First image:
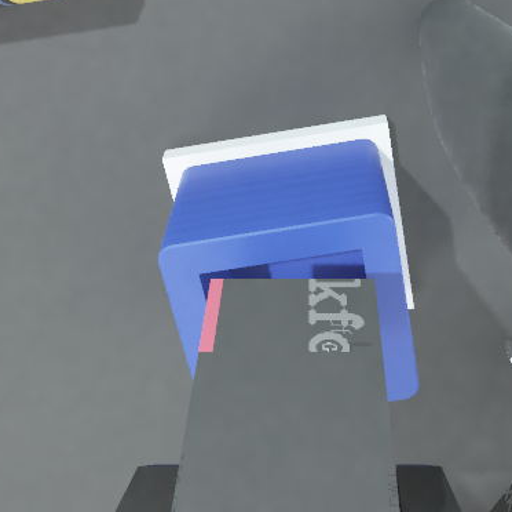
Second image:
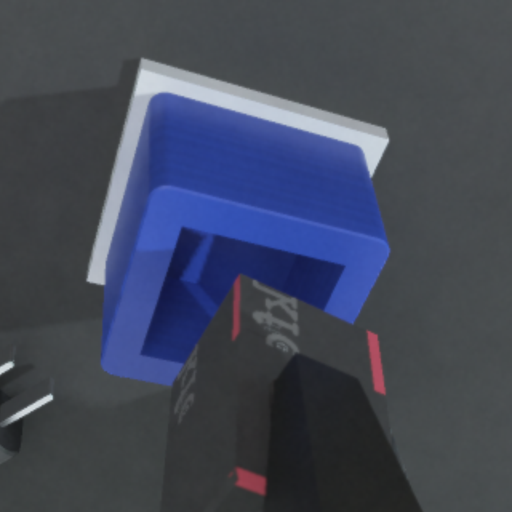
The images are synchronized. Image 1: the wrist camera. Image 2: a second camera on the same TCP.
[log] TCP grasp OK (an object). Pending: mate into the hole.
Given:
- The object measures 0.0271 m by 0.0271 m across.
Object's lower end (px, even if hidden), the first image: (293, 334)
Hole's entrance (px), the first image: (294, 327)
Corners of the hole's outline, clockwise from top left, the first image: (198, 274), (361, 248), (383, 377), (232, 399)
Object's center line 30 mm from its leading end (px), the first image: (289, 493)
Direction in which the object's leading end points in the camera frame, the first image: [0.00, -0.47, 0.88]
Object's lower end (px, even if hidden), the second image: (272, 356)
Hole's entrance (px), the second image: (239, 311)
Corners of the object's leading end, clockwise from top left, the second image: (242, 276), (368, 333), (297, 425), (179, 378)
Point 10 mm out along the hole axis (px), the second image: (242, 348)
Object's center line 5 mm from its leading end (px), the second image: (272, 374)
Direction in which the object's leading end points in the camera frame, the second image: [0.00, -0.72, 0.70]
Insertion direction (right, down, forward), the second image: [-0.07, -0.76, 0.65]
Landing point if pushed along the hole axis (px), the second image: (268, 322)
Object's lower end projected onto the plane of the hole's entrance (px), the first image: (293, 300)
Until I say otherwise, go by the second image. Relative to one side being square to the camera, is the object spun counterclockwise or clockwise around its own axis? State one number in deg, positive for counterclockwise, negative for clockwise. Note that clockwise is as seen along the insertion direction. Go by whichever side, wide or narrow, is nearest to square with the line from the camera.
-30
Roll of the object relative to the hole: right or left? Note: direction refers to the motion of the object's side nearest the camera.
Right
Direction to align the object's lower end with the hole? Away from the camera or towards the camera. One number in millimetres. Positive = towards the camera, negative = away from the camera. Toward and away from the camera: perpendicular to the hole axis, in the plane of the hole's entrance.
3
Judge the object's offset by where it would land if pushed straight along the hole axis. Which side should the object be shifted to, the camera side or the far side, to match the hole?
The camera side, 3 mm.
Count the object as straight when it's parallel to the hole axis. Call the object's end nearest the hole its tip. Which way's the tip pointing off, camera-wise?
Away from the camera.
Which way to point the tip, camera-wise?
Toward the camera.
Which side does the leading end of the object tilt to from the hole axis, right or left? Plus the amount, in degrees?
Right, 4 degrees
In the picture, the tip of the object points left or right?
right
